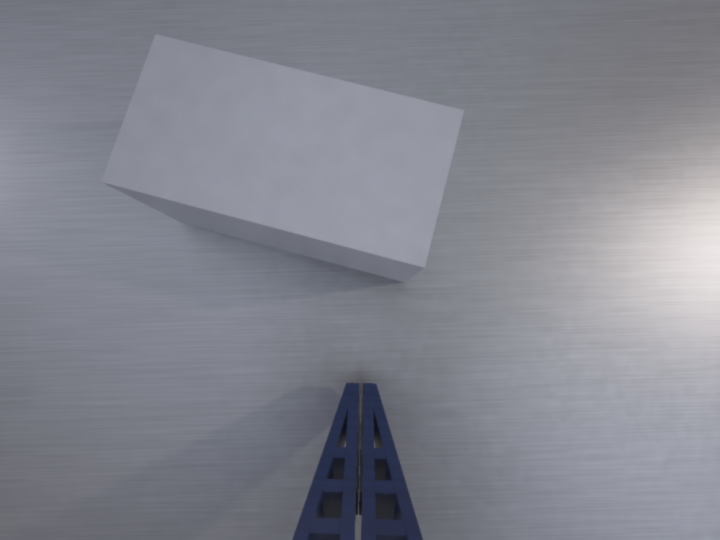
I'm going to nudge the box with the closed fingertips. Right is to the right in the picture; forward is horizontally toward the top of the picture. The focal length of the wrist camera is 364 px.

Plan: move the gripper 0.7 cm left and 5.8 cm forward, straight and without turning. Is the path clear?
No.
